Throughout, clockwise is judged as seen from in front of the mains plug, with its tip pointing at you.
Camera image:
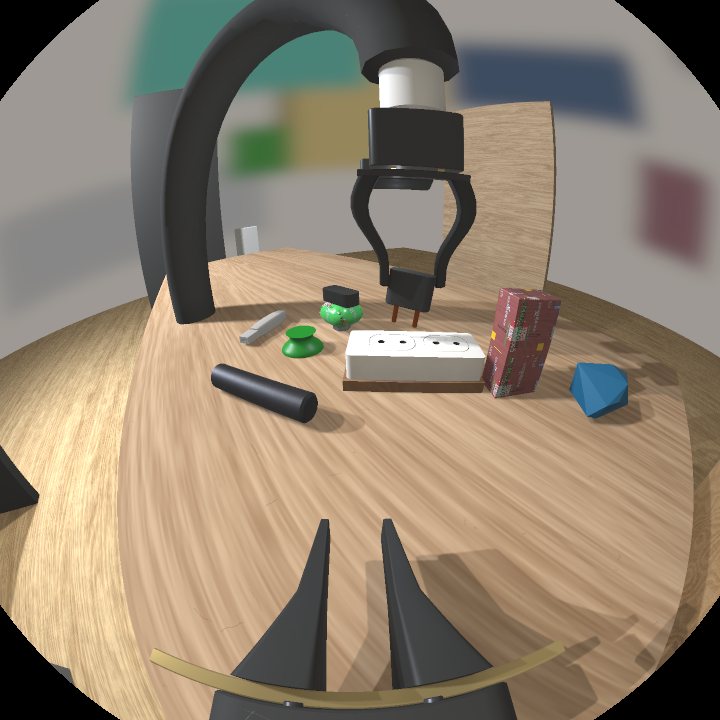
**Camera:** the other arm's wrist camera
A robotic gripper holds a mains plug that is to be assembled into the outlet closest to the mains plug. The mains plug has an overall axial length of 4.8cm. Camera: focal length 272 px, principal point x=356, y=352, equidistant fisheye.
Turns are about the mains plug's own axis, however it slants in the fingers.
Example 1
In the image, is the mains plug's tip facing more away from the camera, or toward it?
Away
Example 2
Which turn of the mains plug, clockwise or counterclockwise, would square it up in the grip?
Clockwise
